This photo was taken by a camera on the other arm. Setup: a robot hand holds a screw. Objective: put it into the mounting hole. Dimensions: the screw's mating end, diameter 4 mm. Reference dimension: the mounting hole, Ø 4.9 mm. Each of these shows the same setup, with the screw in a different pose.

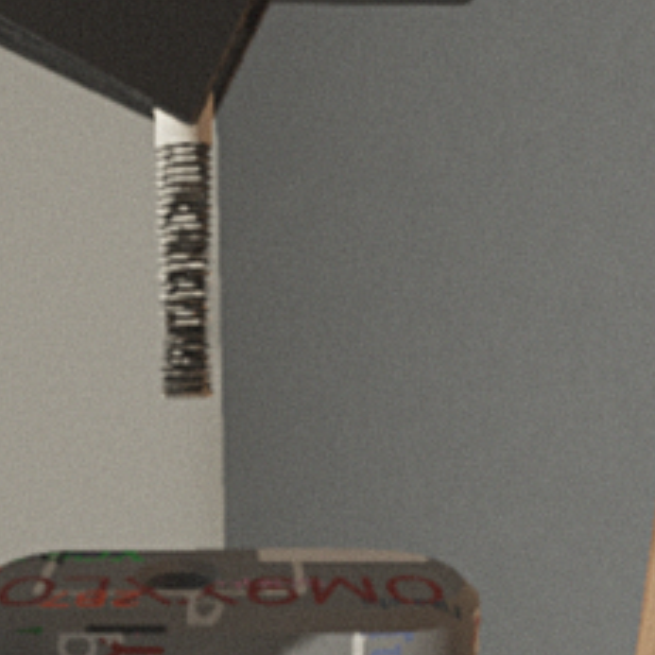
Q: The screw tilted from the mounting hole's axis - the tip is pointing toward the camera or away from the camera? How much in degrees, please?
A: 5° toward
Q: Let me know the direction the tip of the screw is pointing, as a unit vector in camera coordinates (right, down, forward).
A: [0.01, 0.99, 0.13]

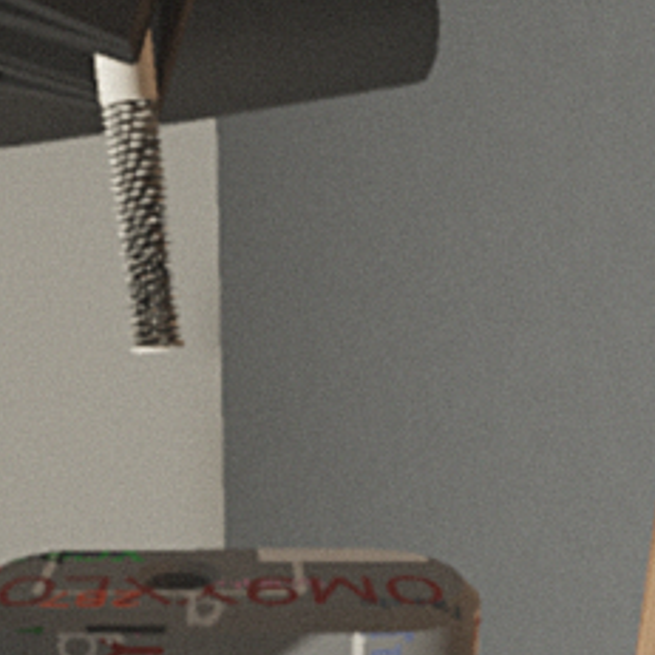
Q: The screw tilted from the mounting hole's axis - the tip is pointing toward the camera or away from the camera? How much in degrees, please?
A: 3° toward
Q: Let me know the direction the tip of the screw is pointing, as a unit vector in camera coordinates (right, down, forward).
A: [0.10, 0.98, 0.18]

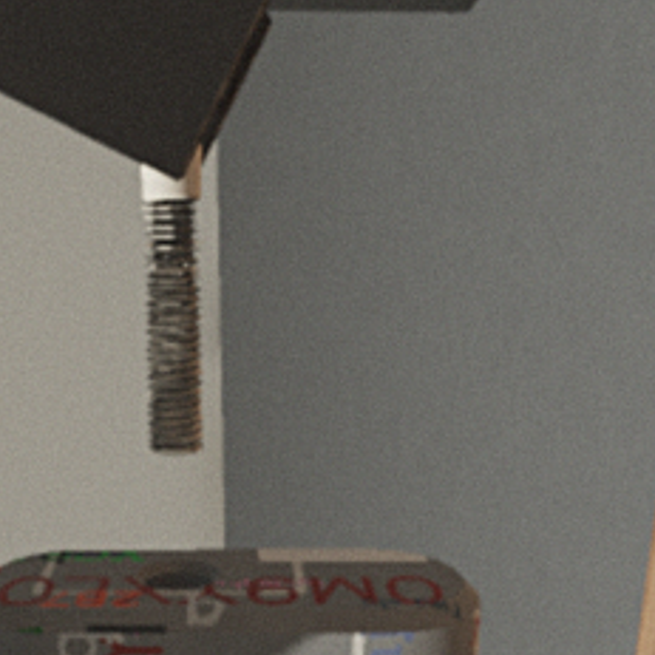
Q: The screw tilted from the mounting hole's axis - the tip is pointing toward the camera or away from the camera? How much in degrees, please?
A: 0°
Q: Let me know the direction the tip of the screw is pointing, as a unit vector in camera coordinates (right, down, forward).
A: [0.00, 0.97, 0.22]

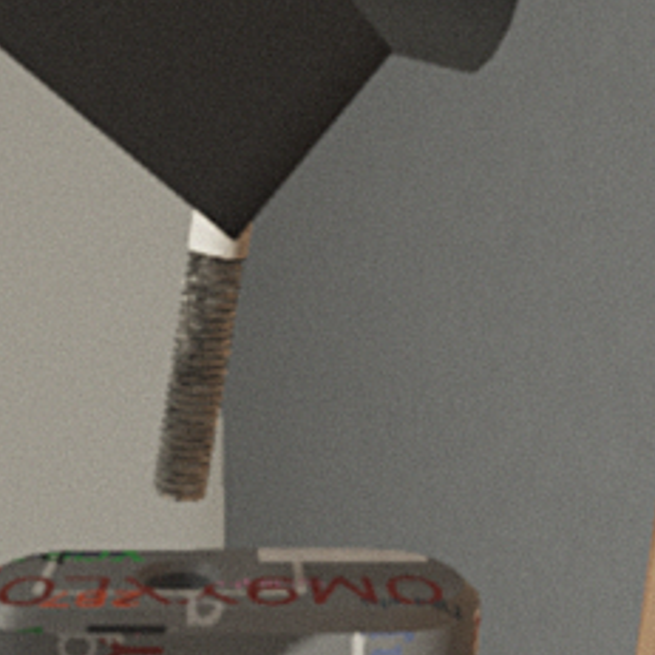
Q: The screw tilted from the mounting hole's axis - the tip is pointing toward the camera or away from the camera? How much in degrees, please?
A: 6° away
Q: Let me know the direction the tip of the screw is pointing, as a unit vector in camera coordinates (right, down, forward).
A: [-0.17, 0.94, 0.30]

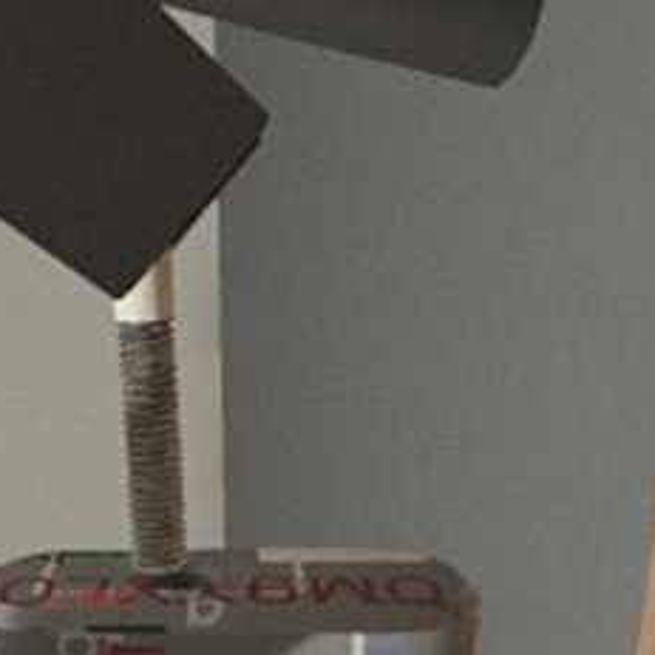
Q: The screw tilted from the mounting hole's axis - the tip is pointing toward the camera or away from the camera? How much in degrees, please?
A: 0°
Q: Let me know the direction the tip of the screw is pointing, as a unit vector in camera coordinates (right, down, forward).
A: [0.04, 0.97, 0.23]

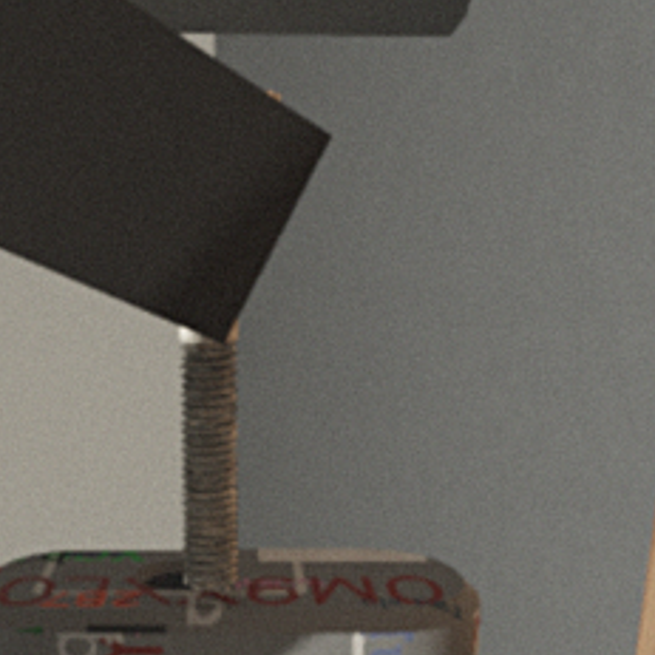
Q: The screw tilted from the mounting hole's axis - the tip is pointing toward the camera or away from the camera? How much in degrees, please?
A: 0°
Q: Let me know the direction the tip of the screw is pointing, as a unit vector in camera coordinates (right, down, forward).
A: [0.00, 0.97, 0.22]
